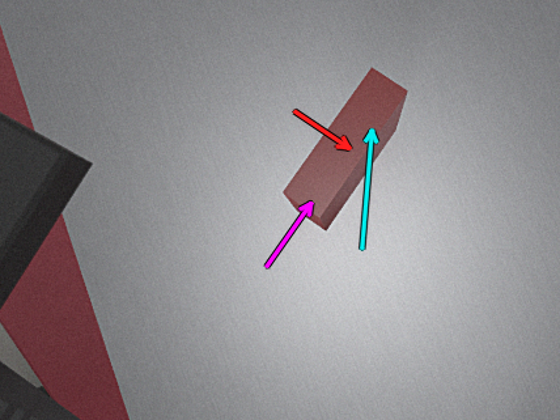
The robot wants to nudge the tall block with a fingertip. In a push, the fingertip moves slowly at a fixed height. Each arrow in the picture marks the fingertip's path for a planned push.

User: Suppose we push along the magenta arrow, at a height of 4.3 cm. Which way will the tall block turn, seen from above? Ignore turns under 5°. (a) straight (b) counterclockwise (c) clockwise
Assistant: a
